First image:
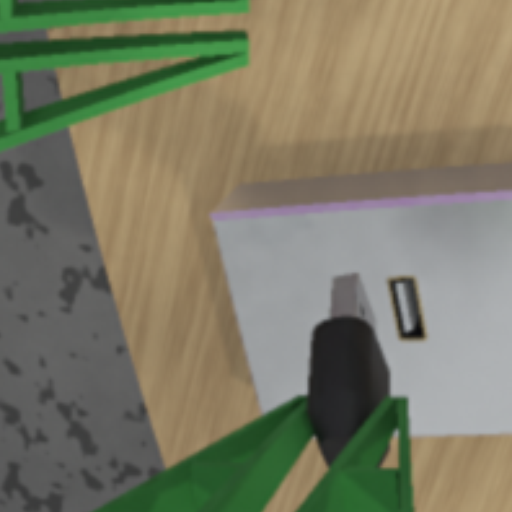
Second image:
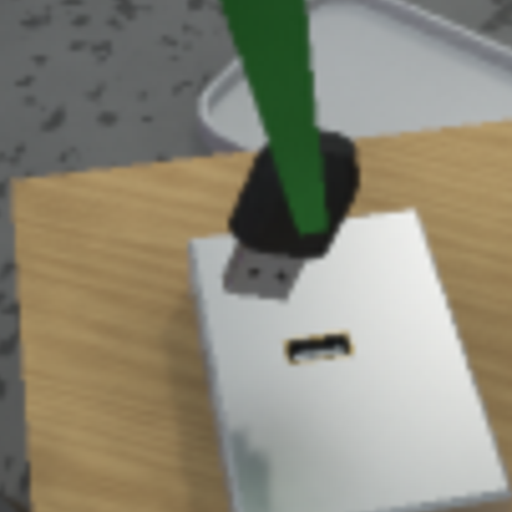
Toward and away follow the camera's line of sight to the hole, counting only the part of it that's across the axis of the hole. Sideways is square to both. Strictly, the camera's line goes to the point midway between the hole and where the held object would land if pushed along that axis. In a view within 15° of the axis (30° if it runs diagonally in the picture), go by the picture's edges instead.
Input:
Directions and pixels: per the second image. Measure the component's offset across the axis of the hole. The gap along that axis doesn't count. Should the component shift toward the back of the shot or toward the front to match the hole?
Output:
Toward the back

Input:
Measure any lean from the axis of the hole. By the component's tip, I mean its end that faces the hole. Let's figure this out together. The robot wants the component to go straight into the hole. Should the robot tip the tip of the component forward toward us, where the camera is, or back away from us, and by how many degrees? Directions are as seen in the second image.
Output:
Back away from us, 16 degrees.

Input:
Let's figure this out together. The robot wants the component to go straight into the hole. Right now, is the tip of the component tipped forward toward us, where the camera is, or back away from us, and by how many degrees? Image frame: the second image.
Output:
Forward toward us, 16 degrees.

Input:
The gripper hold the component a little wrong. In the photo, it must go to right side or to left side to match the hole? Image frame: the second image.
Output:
Right side

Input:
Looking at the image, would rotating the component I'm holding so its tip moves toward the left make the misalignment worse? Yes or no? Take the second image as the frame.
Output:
Yes

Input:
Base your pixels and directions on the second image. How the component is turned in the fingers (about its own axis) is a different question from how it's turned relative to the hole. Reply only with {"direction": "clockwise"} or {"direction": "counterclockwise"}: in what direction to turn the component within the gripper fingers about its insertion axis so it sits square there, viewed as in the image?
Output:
{"direction": "clockwise"}
